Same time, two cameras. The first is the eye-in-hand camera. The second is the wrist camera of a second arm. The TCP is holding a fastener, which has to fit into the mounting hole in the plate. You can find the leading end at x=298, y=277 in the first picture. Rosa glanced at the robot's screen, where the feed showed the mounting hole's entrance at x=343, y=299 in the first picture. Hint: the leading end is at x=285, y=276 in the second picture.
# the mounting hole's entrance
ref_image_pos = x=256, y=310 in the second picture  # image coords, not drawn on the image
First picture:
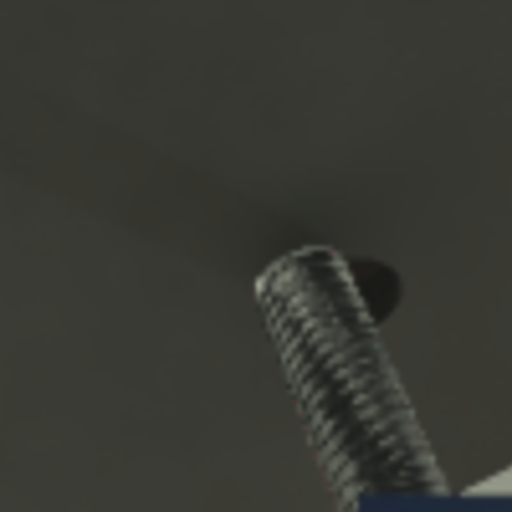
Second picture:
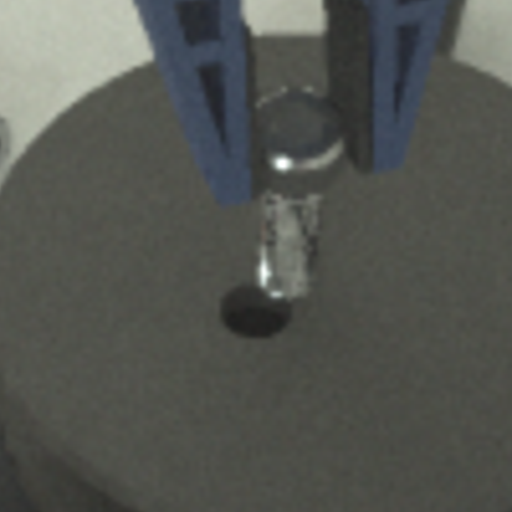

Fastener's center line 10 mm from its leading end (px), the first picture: x=356, y=415
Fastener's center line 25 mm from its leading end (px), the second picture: x=297, y=132
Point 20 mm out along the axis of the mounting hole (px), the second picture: x=258, y=171
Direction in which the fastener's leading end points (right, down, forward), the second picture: [-0.08, 0.52, 0.85]
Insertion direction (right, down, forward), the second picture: [-0.05, 0.66, 0.75]
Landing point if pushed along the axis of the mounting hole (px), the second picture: x=285, y=282
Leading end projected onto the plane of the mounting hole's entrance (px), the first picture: x=296, y=265

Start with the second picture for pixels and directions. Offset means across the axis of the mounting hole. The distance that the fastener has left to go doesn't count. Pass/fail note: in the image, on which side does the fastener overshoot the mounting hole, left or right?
Right

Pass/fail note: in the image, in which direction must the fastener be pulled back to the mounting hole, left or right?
Left

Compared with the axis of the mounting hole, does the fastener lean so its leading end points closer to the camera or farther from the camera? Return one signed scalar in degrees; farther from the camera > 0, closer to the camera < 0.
10

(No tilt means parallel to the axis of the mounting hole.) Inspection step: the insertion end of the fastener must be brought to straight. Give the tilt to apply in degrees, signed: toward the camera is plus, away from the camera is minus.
10°

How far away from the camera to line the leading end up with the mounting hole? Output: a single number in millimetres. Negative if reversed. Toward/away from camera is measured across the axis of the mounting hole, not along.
-4.0

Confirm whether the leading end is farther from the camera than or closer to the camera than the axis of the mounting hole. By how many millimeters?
Farther, 4.0 mm
